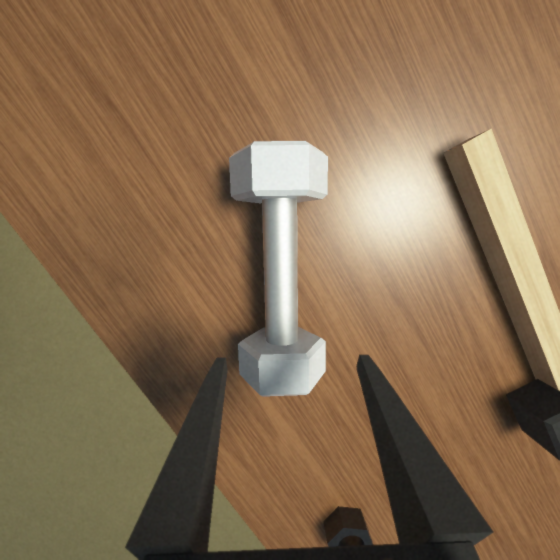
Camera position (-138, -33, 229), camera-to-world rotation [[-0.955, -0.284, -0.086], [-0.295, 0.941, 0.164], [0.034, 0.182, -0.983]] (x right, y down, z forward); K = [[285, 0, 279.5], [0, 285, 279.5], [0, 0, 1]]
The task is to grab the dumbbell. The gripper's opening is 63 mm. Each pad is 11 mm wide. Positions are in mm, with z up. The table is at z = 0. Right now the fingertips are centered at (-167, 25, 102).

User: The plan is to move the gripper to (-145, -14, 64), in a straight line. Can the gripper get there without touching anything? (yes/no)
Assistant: yes

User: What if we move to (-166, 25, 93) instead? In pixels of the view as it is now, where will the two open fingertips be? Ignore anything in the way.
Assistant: (227, 354) and (351, 352)

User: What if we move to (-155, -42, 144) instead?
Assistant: (226, 212) and (440, 212)

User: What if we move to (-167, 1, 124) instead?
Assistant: (234, 334) and (395, 331)

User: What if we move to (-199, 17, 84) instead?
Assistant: (292, 348) and (406, 346)

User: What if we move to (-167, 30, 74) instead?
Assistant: (231, 347) and (340, 345)

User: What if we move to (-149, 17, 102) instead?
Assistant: (193, 337) and (328, 335)

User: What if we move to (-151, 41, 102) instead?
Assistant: (186, 383) and (316, 380)

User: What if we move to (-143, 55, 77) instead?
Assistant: (178, 379) and (289, 376)
